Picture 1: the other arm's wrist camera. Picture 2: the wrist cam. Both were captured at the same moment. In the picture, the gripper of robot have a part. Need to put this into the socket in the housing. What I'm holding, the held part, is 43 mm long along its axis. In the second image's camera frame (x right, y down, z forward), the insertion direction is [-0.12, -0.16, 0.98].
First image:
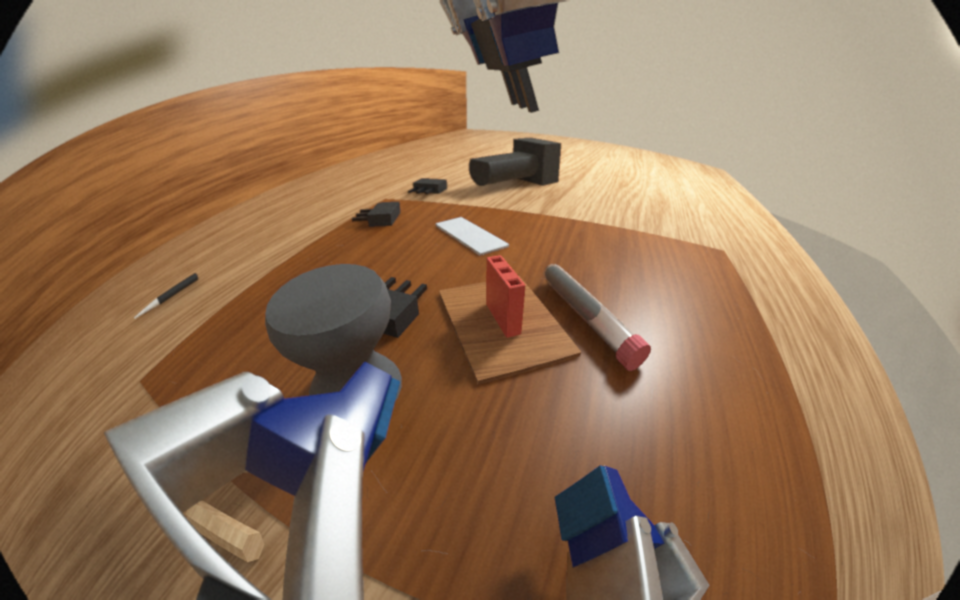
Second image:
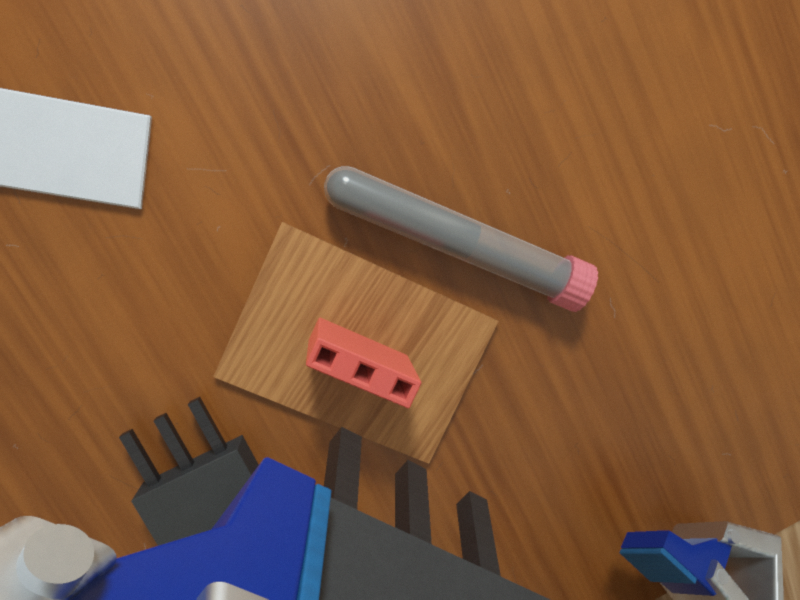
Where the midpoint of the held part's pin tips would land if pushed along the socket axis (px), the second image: (372, 349)
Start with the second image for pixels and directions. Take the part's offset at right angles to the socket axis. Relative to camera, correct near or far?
Far
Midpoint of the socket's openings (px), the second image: (364, 374)
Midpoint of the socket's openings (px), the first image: (504, 270)
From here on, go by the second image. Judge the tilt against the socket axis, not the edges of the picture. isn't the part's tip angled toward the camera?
yes
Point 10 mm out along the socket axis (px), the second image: (366, 384)
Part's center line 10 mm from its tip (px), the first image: (518, 86)
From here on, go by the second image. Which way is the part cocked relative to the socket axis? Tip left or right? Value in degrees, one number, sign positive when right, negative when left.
10
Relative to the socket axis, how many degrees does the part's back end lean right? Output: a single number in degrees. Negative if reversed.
-10
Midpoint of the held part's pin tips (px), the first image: (524, 107)
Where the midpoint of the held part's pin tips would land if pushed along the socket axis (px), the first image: (517, 267)
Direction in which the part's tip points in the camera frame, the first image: [0.30, 0.68, 0.67]
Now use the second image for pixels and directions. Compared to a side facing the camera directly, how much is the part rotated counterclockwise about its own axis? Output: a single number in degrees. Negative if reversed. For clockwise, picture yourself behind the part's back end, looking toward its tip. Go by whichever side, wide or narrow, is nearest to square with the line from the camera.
-36
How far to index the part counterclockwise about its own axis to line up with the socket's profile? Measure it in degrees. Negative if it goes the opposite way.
7
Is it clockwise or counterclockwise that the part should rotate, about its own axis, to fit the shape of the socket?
Counterclockwise
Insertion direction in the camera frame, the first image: [0.00, 0.81, 0.58]
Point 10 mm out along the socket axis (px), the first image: (505, 252)
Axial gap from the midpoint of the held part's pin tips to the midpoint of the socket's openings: 81 mm
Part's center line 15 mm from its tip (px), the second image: (413, 550)
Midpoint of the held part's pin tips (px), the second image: (410, 471)
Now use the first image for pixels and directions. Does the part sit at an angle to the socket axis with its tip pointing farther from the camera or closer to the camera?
Farther
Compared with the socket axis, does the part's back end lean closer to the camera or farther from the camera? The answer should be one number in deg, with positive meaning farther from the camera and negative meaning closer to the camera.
-11
